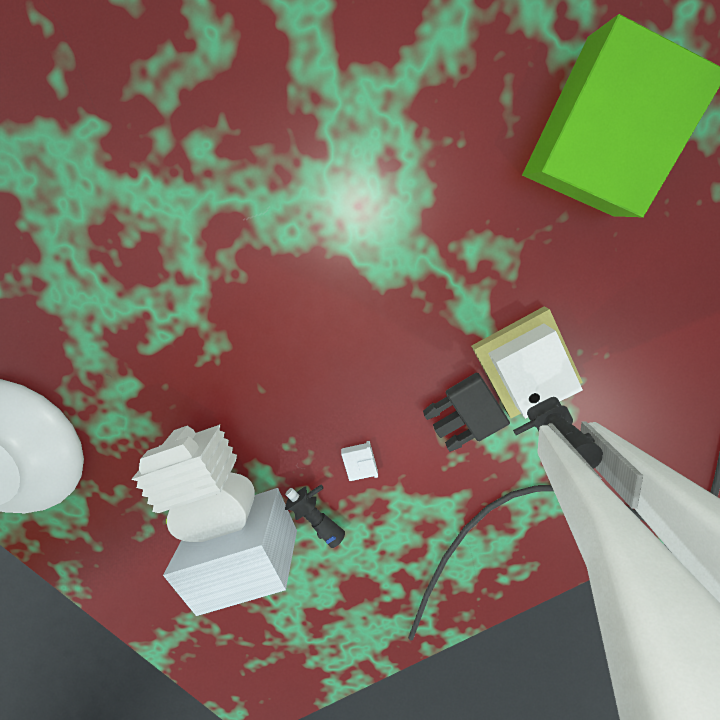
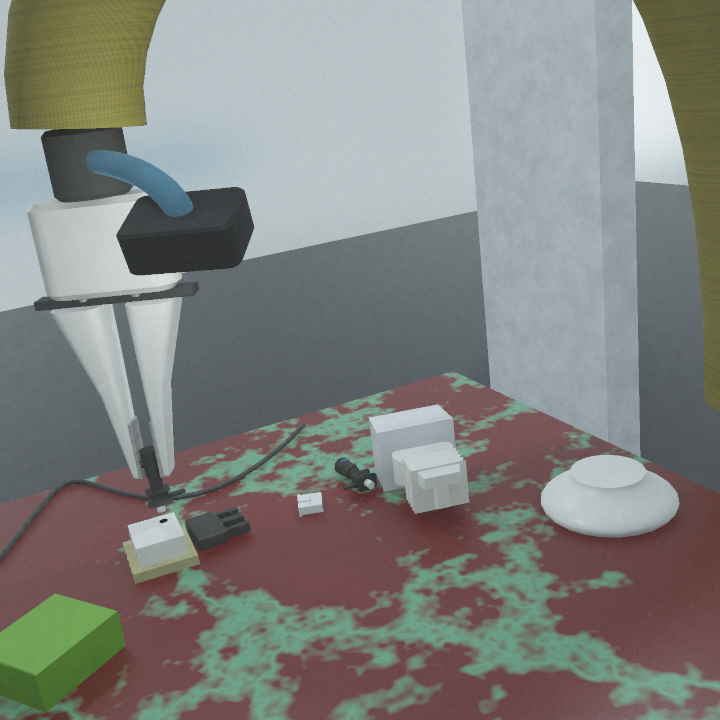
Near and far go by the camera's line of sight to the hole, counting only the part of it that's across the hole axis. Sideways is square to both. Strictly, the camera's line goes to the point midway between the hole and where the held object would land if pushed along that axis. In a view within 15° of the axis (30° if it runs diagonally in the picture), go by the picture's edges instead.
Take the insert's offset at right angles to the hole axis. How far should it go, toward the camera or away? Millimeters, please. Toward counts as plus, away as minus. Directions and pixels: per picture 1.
+1.0 mm
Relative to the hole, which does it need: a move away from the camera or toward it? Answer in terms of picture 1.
toward
